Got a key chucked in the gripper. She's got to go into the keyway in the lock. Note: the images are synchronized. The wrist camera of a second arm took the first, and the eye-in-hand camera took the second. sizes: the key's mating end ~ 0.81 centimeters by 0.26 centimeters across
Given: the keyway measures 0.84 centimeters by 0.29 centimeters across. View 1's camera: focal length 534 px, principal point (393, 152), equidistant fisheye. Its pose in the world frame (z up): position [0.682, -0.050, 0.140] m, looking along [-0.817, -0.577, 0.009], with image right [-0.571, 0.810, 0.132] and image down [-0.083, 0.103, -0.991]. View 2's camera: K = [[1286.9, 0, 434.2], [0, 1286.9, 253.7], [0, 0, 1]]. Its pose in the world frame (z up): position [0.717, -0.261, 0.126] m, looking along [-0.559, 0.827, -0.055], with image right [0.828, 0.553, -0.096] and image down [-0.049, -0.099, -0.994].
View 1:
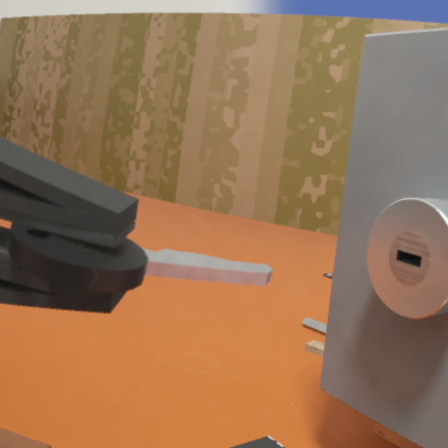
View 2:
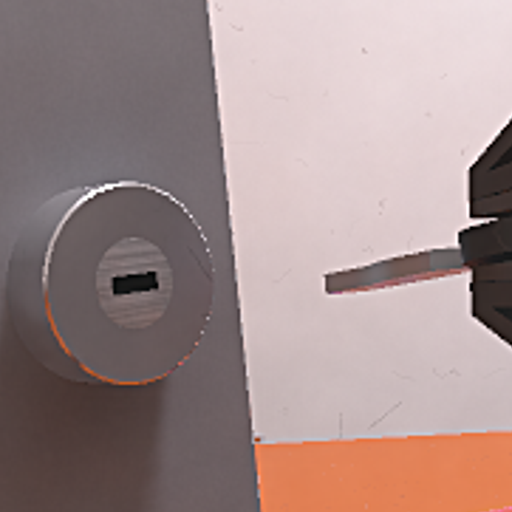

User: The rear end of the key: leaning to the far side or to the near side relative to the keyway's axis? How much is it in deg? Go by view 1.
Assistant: Near side, 2°
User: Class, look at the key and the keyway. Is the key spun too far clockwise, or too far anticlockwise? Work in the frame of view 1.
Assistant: clockwise
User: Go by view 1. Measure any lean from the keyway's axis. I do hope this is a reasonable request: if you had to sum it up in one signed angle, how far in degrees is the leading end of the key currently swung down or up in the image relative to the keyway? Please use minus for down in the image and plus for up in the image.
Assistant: -6°
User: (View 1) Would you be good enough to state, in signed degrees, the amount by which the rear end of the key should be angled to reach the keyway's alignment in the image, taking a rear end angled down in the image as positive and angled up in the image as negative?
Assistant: +6°
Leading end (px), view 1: (268, 272)
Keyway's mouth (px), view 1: (408, 258)
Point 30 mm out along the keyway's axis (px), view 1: (317, 264)
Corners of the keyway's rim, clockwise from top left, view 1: (397, 249), (422, 256), (420, 267), (396, 260)
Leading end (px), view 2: (332, 284)
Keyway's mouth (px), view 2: (134, 283)
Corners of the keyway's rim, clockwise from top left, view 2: (110, 277), (156, 270), (158, 289), (112, 296)
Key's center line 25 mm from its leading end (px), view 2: (472, 256)
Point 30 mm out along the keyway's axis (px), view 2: (260, 279)
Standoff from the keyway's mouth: 43 mm
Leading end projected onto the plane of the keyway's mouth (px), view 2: (140, 289)
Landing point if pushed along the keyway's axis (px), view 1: (410, 263)
